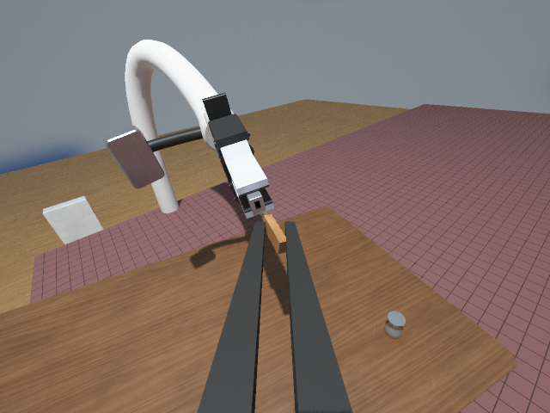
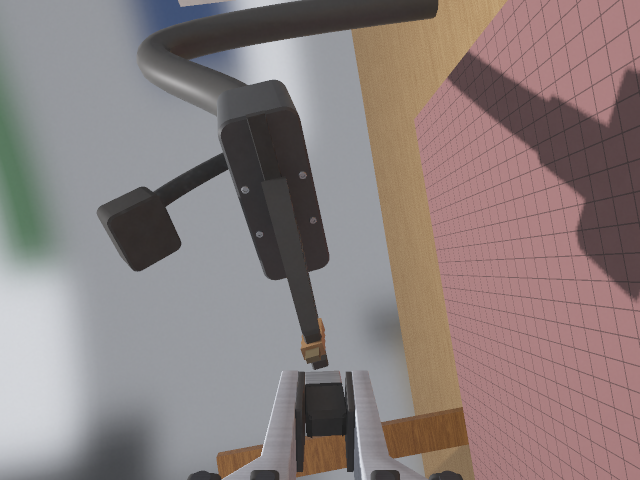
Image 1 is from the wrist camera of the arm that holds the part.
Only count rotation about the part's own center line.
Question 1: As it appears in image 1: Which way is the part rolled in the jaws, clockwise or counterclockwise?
Clockwise
